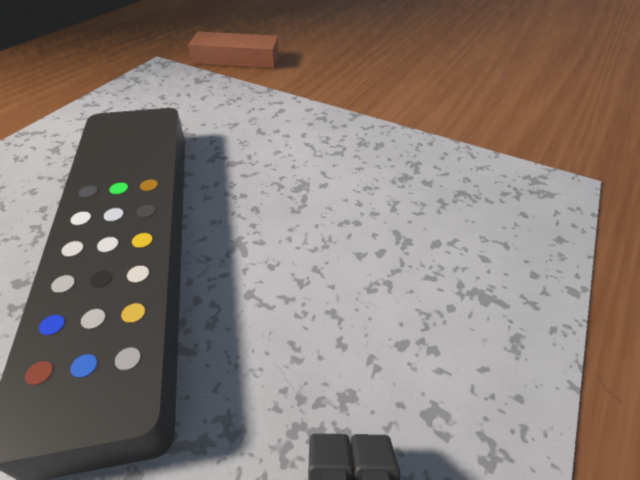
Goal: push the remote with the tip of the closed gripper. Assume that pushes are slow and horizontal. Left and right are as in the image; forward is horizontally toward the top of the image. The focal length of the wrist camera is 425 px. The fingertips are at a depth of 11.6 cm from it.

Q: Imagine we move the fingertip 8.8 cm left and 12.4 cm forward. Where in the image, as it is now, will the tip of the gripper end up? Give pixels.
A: [149, 168]

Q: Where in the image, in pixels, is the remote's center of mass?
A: [119, 237]

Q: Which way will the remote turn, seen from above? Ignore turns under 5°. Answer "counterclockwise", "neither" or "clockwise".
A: counterclockwise

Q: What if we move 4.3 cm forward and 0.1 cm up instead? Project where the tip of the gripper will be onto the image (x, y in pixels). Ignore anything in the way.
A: [343, 316]
